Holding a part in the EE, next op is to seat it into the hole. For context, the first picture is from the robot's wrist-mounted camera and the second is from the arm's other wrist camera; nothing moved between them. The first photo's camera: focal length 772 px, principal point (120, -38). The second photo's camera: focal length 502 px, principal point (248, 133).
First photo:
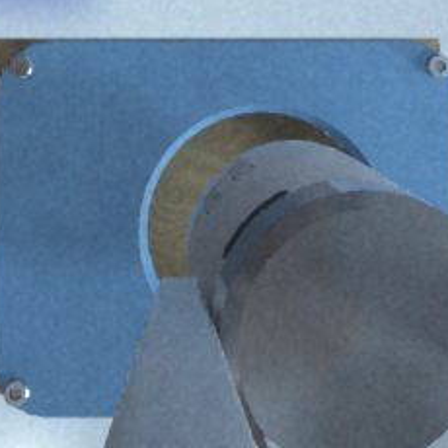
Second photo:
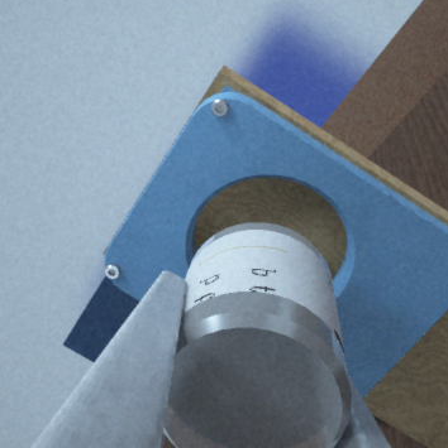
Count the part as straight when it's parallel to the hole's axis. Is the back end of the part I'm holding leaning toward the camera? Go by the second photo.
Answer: Yes.
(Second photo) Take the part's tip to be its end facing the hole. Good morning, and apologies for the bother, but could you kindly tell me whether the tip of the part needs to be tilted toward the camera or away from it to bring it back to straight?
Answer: Toward
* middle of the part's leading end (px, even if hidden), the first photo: (291, 246)
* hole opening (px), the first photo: (265, 232)
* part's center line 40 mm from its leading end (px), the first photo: (366, 339)
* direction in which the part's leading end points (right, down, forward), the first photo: [-0.03, 0.06, 1.00]
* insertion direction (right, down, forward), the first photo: [-0.01, 0.10, 0.99]
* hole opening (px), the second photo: (269, 253)
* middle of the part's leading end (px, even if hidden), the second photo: (259, 285)
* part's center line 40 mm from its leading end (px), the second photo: (249, 395)
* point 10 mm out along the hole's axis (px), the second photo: (267, 271)
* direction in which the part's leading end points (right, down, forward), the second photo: [0.07, -0.26, 0.96]
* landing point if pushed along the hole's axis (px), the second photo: (262, 253)
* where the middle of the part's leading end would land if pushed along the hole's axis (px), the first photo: (272, 225)
